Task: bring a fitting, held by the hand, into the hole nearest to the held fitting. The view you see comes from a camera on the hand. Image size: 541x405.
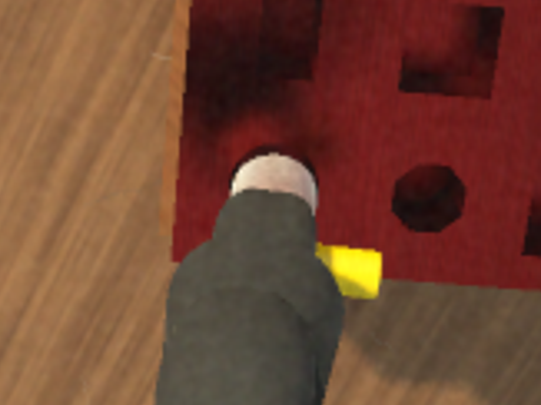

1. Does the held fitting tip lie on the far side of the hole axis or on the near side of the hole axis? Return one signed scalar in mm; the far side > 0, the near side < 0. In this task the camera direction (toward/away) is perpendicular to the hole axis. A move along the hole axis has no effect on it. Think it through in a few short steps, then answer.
Tip at [274, 192], hole at [273, 186]
Gap along the axis ≈ 2.8 mm
Pushed straight in, it lands at [273, 185]
Its miss has a component of 1.3 px to the near side
Scale that way ≈ 6.69 px/mm
Offset = 1.3 / 6.69 = 0.2 mm
Answer: -0.2
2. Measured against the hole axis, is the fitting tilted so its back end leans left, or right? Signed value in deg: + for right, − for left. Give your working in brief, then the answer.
Tip at [274, 192]
30 mm back along its center line: [255, 307]
If it were straight, that would be at [286, 292]
The difference has a component of 32.3 px left
At about 9.06 px/mm, that's 32.3 / 9.06 = 3.6 mm
Its back end leans asin(3.6 / 30) = 7° that way, so its tip points right
Answer: -7
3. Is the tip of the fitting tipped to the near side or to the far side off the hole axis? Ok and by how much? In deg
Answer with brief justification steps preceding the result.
If it were straight, the fitting would be seen about 22° from end-on
It's seen about 25° from end-on
Its back end leans 25 - 22 = 3° to the far side, so its tip points to the near side
Answer: near side, 3°
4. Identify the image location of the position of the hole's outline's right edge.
[318, 181]
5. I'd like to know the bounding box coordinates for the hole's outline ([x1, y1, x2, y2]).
[229, 143, 318, 227]
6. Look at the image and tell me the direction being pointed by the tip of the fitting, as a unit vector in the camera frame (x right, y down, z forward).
[0.11, -0.34, 0.93]
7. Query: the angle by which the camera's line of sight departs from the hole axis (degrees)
21°
